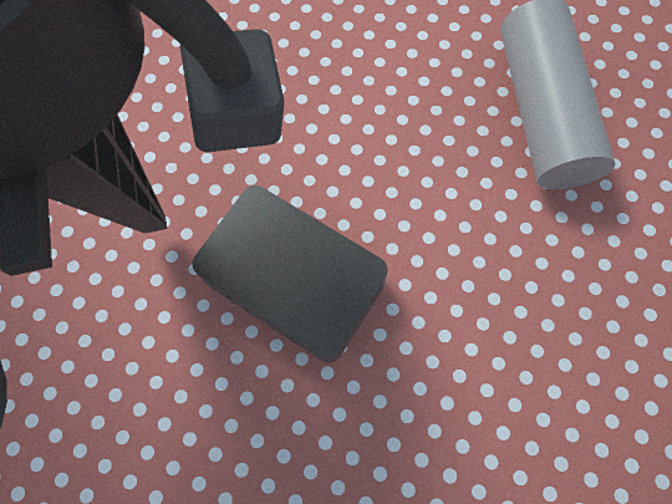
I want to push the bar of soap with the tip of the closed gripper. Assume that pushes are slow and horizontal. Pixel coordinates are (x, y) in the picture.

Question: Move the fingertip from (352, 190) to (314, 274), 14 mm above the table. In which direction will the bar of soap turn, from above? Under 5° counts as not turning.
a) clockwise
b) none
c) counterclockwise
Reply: a

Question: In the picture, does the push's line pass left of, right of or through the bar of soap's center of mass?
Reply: Right of it

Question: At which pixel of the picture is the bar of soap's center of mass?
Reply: (291, 273)
